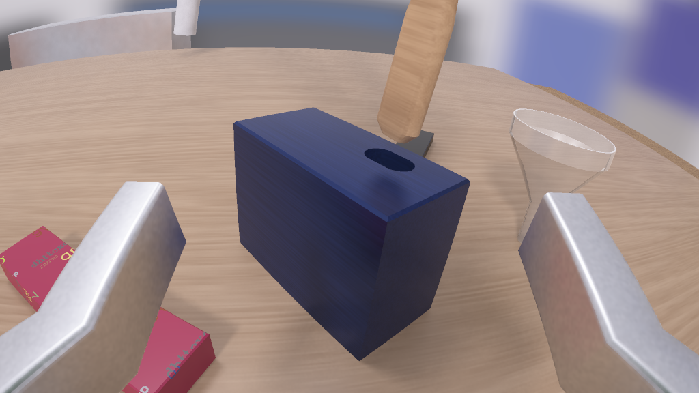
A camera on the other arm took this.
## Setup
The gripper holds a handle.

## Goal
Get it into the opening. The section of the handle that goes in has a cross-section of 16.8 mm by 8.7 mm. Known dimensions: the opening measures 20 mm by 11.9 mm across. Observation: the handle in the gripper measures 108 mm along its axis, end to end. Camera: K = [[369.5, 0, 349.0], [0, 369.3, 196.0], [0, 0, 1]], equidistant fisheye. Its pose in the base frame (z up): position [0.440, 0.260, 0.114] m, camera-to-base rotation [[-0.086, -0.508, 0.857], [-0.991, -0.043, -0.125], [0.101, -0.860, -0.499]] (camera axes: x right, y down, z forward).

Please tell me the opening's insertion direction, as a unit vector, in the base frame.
[0.00, 0.00, -1.00]
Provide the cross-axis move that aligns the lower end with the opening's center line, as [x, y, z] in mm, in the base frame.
[0.1, 0.5, 0.0]
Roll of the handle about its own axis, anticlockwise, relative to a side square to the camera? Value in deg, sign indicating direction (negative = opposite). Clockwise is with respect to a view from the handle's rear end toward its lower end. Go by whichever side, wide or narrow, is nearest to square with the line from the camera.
-35
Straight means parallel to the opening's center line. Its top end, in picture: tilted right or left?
right
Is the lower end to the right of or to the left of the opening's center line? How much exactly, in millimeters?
0.5 mm right
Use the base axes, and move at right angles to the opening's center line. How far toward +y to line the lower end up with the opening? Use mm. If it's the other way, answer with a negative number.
0.5
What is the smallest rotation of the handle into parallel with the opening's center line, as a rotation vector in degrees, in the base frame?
[-7, 2, 0]
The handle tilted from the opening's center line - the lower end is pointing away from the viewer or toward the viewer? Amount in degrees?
0 degrees
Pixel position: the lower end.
x=394, y=136
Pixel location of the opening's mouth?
x=389, y=159
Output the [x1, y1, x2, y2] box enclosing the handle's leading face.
[382, 130, 406, 143]
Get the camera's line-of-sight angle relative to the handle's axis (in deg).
70
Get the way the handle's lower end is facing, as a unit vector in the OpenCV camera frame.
[-0.22, 0.83, 0.51]
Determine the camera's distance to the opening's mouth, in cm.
12.9 cm
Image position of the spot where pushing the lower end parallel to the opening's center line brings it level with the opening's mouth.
x=390, y=159
